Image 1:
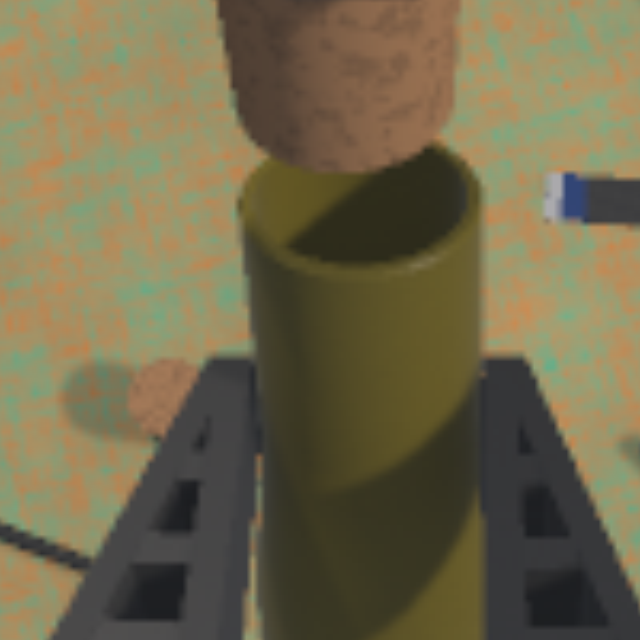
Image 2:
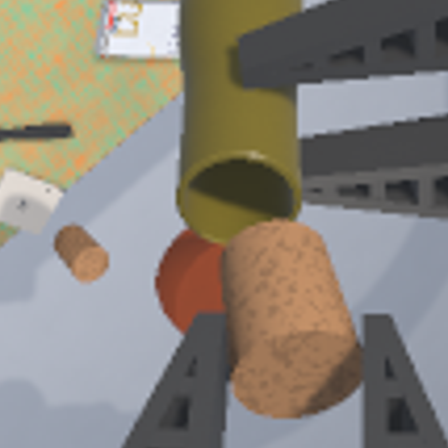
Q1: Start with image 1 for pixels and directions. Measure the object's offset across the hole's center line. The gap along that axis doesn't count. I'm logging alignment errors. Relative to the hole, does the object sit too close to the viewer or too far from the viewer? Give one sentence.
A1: It sits too close to the viewer.
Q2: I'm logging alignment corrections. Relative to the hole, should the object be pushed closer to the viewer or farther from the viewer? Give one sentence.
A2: It should be pushed farther from the viewer.
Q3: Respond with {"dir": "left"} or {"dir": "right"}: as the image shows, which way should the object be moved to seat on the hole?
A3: {"dir": "right"}
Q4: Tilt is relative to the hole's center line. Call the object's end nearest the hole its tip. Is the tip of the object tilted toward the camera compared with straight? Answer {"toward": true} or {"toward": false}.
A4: {"toward": false}
